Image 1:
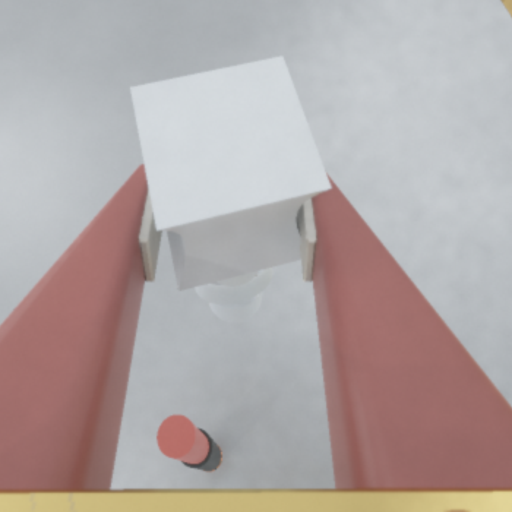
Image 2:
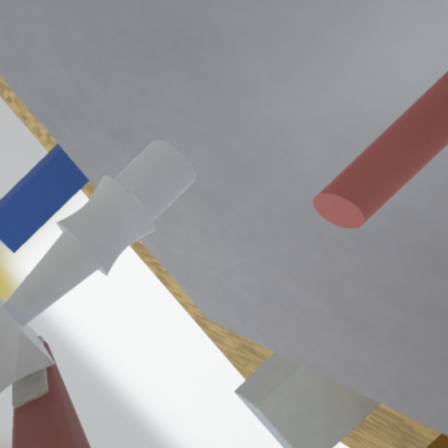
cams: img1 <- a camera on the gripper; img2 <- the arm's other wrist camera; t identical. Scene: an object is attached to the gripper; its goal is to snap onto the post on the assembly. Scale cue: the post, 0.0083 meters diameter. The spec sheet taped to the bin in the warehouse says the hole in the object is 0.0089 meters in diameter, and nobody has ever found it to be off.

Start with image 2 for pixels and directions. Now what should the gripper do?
Move the object 28 mm down in the image and 13 mm toward the camera. Then push it straight on.
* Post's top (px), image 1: (176, 436)
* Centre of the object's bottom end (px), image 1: (234, 295)
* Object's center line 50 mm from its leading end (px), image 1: (230, 210)
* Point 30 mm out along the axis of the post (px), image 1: (158, 424)
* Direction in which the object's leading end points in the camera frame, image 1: [-0.01, 0.53, 0.85]
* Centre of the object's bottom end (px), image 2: (173, 161)
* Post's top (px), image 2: (337, 211)
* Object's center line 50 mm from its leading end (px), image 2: (10, 318)
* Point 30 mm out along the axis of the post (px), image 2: (209, 332)
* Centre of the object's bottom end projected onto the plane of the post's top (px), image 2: (190, 144)
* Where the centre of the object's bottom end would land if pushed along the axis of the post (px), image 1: (235, 300)
